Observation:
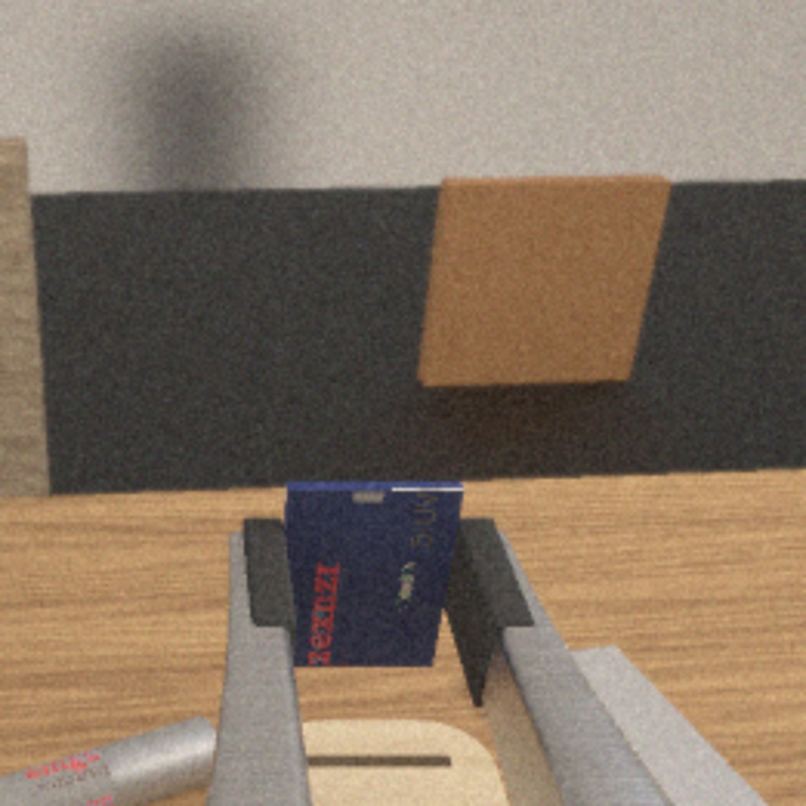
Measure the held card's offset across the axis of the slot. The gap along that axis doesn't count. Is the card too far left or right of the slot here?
left

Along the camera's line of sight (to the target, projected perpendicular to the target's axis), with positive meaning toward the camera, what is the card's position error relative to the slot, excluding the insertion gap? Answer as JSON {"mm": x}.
{"mm": -2.3}

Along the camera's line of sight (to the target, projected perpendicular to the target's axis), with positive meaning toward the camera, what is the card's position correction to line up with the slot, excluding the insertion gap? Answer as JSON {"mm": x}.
{"mm": 2.3}
